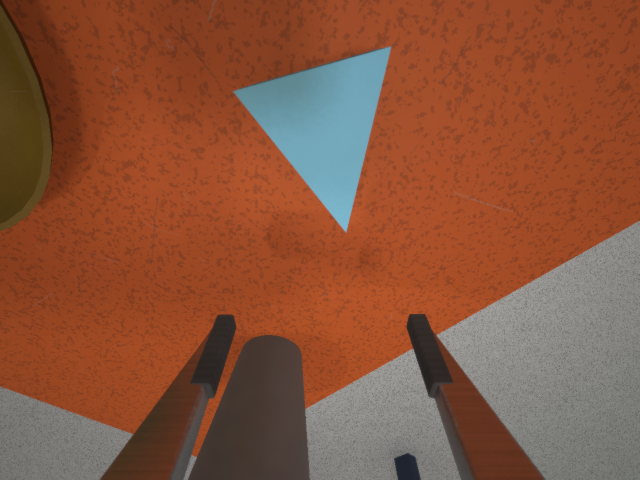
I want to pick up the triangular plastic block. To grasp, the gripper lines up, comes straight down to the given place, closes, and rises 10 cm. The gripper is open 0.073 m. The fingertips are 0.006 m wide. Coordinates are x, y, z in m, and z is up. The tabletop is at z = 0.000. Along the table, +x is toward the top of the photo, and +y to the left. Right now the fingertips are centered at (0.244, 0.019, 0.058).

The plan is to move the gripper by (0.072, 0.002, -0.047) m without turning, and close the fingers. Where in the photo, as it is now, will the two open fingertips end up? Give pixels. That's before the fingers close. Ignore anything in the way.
(233, 121) and (402, 120)

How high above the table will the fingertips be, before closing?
0.011 m

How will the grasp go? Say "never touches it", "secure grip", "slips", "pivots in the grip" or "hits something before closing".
secure grip

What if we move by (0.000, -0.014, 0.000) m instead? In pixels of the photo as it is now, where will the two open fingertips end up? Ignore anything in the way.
(267, 321) and (439, 320)

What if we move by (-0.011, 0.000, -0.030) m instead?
(252, 292) and (389, 292)

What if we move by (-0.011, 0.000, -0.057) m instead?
(261, 261) and (380, 261)
